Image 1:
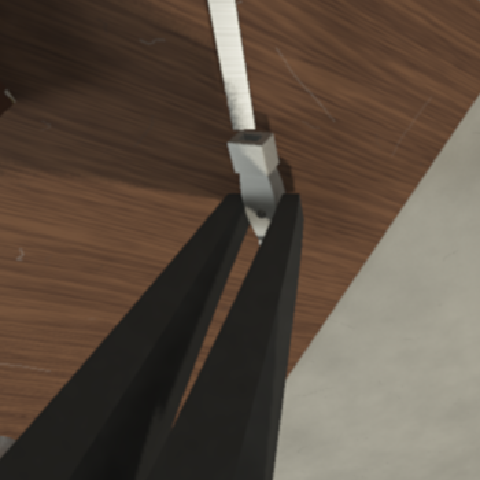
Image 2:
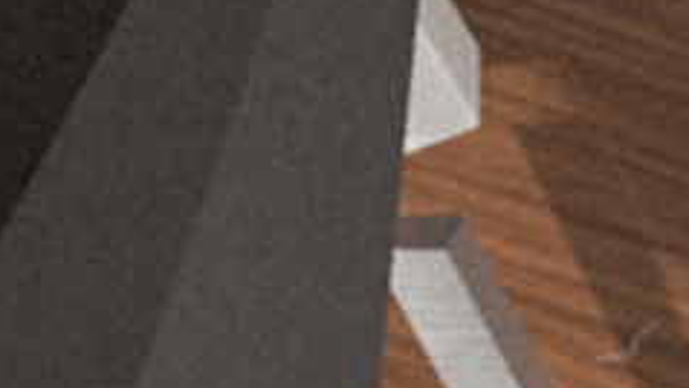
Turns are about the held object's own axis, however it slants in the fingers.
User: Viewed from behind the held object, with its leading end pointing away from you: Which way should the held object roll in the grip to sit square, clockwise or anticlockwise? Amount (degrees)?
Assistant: Clockwise, 11°

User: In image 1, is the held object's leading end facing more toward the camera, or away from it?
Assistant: Toward

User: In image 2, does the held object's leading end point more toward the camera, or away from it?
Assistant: Away

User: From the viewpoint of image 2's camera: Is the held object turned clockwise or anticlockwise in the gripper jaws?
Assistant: Anticlockwise
